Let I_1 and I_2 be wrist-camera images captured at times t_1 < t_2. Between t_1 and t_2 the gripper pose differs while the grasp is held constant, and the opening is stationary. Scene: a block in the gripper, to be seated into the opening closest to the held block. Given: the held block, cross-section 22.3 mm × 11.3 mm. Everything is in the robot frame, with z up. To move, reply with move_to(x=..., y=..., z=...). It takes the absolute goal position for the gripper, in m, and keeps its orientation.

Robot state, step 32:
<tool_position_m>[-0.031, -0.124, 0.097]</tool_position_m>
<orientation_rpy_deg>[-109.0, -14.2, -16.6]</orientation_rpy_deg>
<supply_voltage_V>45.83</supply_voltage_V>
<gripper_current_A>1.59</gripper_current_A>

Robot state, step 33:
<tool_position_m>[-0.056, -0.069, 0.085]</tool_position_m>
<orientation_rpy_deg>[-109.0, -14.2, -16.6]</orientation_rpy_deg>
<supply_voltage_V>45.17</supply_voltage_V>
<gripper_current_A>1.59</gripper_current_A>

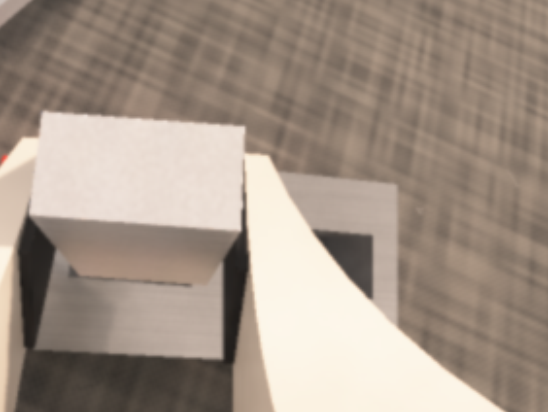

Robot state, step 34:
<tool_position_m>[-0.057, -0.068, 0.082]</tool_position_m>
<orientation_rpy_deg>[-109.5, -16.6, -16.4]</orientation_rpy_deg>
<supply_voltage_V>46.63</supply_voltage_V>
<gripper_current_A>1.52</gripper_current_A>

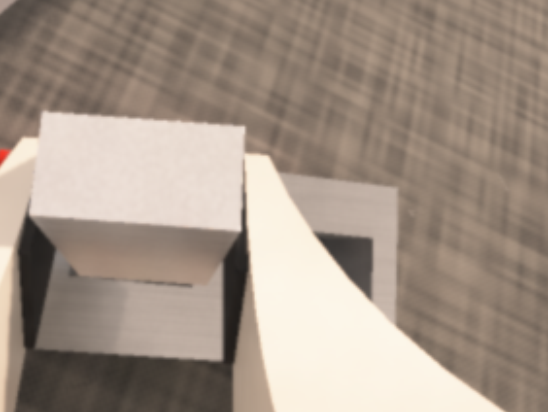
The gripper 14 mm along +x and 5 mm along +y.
move_to(x=-0.043, y=-0.063, z=0.082)
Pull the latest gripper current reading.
1.52 A
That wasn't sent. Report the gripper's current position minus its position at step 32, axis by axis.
[-0.026, 0.056, -0.015]
